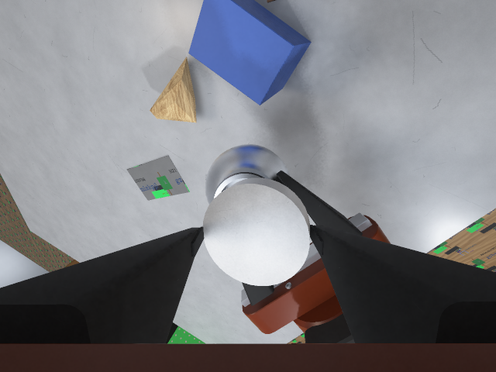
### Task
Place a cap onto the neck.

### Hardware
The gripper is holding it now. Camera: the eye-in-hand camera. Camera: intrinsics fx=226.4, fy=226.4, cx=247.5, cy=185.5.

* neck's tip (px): x=245, y=205
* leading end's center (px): x=259, y=225
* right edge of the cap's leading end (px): x=309, y=234
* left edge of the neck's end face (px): x=213, y=202
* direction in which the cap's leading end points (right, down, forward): [0.27, -0.22, 0.94]
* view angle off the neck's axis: 17 degrees
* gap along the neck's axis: 33.5 mm
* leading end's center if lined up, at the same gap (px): x=241, y=226
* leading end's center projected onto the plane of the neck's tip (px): x=258, y=204
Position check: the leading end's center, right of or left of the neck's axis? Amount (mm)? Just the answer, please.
right, 8.3 mm
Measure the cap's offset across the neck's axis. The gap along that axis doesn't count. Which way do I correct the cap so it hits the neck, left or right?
left
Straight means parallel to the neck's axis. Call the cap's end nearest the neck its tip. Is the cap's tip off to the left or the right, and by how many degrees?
The right, 13°
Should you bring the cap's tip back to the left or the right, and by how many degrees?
The left, 13°
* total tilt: 13 degrees
